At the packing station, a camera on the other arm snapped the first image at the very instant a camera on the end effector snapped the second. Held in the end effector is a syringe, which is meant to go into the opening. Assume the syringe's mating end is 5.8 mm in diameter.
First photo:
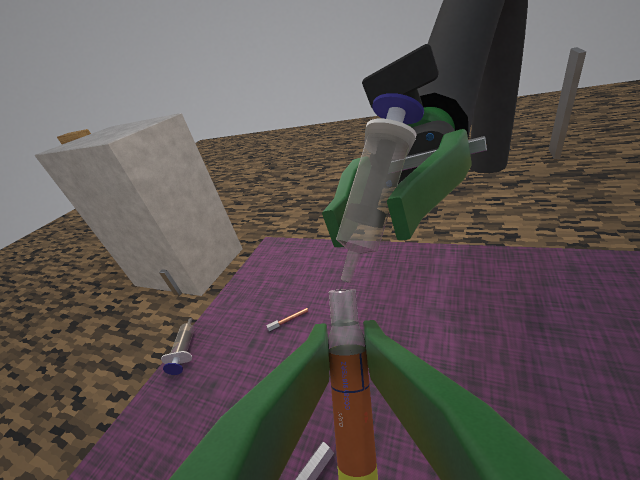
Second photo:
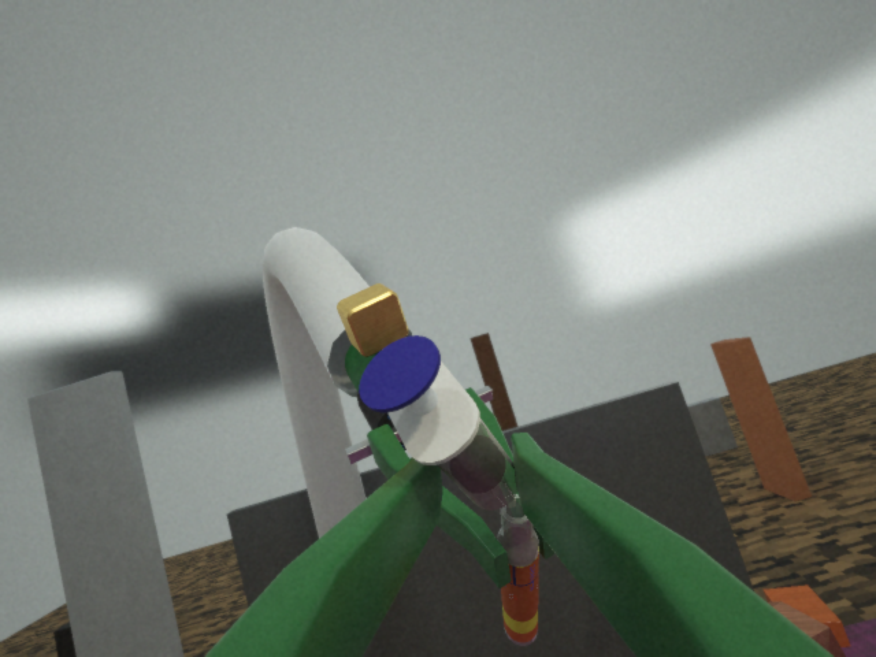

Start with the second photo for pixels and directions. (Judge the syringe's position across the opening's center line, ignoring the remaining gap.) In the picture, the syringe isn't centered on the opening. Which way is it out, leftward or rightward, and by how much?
Leftward, 2.2 mm
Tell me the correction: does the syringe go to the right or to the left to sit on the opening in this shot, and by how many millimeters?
To the right, 2.2 millimeters
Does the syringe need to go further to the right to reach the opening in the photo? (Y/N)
Y
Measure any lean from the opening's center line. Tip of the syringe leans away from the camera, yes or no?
Yes
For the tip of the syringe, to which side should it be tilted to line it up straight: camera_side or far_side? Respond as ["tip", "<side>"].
["tip", "camera_side"]
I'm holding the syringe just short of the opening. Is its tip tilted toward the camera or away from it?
Away from the camera.
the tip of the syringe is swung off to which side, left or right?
right
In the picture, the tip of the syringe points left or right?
right
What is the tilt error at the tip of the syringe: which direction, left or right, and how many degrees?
Right, 18.8°
